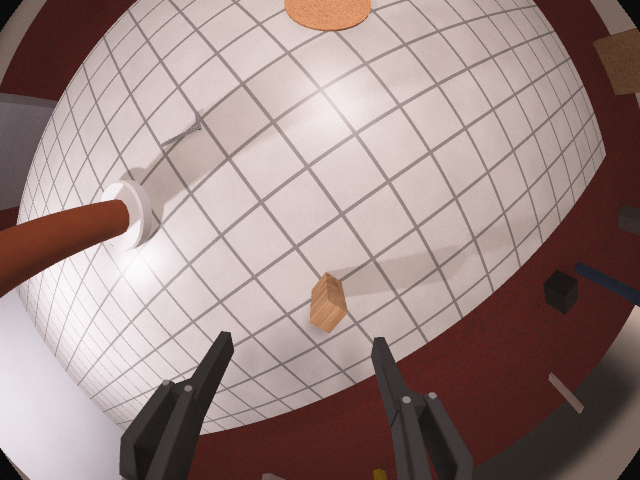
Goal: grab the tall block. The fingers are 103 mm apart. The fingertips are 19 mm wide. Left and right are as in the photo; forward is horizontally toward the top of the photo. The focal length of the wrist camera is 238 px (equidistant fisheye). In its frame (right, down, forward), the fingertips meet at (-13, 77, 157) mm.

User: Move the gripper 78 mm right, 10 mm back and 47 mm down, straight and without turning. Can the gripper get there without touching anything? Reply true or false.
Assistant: false

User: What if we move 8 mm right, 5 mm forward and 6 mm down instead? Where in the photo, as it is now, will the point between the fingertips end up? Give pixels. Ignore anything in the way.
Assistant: (312, 337)

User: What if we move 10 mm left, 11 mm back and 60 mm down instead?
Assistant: (295, 316)

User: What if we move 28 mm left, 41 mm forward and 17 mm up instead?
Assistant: (249, 311)

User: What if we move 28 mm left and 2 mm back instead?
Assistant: (263, 348)
